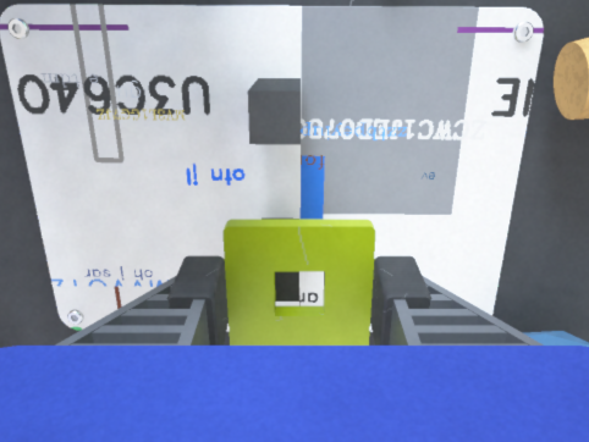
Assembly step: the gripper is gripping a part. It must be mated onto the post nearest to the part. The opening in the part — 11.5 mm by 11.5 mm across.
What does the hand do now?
Move the part 5 mm left. Then guide it straight on.
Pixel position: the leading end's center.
[299, 284]
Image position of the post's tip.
[276, 281]
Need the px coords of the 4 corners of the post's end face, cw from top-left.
[253, 260], [299, 260], [299, 301], [254, 301]
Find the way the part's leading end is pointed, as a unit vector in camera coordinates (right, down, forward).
[0.00, -0.41, 0.91]
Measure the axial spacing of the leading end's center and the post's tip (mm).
1
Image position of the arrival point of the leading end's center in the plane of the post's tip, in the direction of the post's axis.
[299, 282]
